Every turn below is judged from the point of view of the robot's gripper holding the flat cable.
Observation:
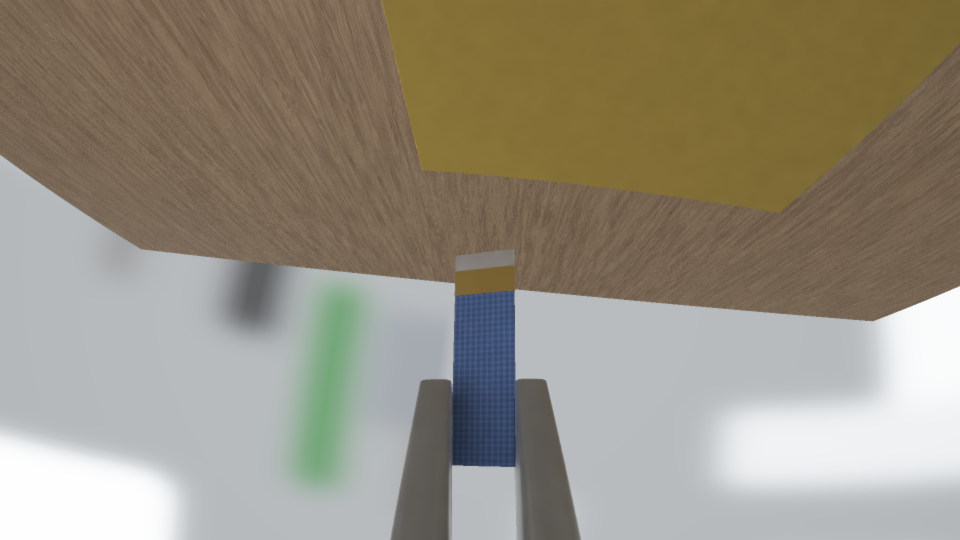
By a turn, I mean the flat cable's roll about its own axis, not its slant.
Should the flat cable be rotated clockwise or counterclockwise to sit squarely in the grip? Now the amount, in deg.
clockwise, 19.7°

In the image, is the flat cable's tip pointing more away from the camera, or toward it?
away
